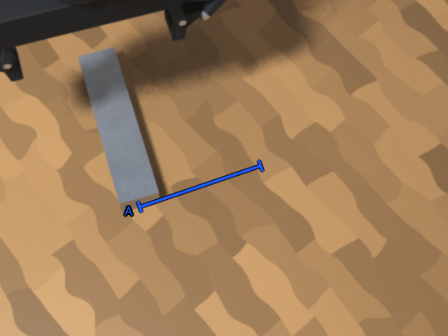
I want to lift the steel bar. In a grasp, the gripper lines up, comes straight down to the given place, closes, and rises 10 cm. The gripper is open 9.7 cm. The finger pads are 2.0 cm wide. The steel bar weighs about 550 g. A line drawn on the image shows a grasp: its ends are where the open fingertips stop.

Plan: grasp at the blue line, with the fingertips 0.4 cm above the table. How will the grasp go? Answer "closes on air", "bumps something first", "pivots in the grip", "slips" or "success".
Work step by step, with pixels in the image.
Open fingertips: (139, 206) and (260, 165)
Way in: a finger hits the steel bar at (134, 189).
Answer: bumps something first
